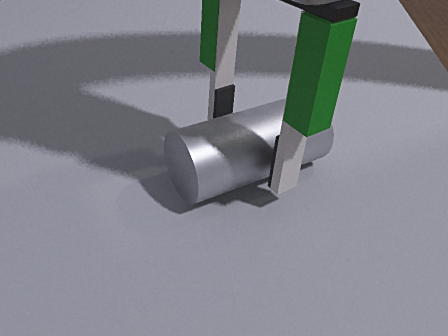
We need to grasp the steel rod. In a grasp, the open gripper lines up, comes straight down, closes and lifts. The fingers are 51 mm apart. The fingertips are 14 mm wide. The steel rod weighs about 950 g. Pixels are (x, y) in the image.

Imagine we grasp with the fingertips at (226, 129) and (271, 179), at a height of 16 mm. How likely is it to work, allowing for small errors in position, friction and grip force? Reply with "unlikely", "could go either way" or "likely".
likely
